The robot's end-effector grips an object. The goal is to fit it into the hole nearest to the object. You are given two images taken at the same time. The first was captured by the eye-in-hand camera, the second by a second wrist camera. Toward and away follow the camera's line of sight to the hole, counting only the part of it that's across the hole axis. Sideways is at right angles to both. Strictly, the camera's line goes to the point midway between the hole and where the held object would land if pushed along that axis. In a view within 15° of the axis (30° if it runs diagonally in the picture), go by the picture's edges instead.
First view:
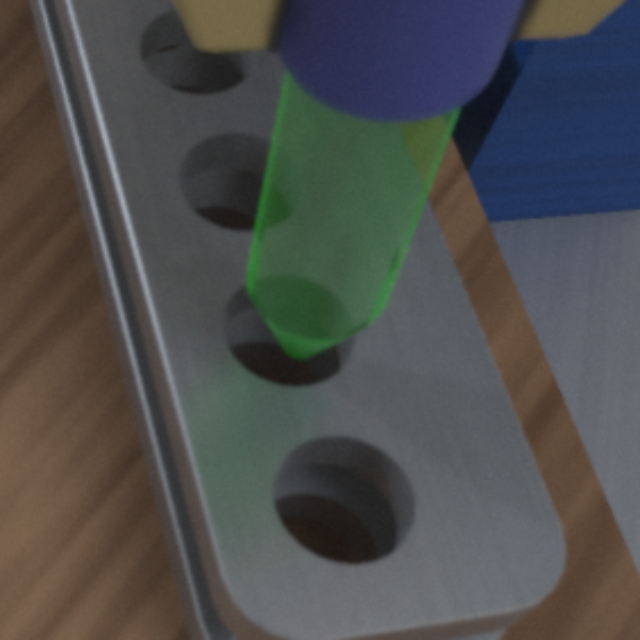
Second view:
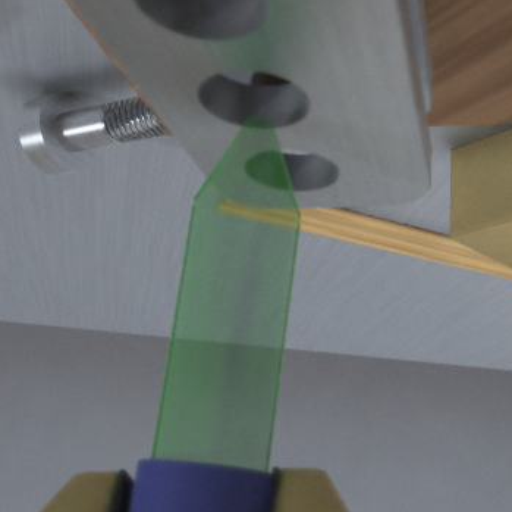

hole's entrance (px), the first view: (288, 329)
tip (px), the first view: (299, 344)
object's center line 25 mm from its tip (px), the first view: (333, 224)
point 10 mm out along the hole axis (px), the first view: (306, 284)
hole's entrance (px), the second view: (254, 101)
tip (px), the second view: (260, 123)
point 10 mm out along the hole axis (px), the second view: (250, 162)
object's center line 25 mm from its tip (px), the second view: (237, 278)
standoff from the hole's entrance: 2 mm
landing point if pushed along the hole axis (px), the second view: (261, 112)
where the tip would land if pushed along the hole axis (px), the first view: (296, 352)
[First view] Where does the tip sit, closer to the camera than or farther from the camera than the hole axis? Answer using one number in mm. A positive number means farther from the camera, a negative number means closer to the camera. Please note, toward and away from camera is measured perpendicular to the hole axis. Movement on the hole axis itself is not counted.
-3
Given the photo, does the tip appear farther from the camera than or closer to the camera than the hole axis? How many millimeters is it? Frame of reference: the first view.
3 mm closer
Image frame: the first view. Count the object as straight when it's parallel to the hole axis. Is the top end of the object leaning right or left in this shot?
Left.
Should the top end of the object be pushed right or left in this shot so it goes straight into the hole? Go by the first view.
Right.
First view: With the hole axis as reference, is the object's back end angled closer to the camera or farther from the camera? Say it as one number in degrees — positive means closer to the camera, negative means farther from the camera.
2
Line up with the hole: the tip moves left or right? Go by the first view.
left
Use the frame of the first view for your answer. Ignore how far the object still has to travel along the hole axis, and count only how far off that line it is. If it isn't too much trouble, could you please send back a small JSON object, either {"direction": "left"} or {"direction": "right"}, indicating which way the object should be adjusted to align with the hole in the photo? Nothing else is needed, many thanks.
{"direction": "left"}
